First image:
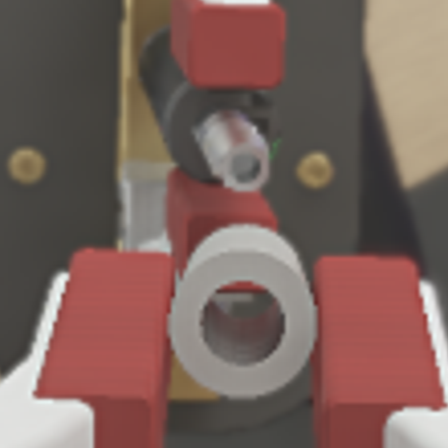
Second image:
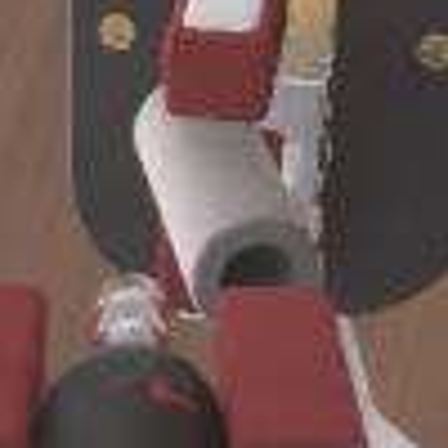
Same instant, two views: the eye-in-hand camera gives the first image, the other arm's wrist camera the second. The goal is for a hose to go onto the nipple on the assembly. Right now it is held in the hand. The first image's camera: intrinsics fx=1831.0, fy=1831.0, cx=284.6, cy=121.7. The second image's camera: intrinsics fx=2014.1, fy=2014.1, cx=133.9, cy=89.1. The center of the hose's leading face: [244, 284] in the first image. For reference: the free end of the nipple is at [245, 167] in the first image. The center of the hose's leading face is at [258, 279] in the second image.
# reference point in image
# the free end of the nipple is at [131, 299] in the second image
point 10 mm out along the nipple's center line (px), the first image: [256, 186]
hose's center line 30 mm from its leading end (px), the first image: [243, 318]
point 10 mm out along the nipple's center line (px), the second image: [131, 258]
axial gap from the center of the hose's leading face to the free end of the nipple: 5 mm
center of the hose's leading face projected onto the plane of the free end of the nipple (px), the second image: [261, 299]
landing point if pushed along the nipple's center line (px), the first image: [239, 273]

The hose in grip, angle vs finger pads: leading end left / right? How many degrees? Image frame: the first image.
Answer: 0.0°

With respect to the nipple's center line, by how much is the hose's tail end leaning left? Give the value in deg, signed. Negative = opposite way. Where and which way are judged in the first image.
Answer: 5.9

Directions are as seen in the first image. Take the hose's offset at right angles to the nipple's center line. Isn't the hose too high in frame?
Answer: No

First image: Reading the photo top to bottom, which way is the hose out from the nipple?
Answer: Toward the bottom

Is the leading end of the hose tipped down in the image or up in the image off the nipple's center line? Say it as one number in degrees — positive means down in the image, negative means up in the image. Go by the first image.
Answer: 8.3

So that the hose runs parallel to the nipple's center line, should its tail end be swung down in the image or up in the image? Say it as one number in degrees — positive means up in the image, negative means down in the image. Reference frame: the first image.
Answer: -8.3
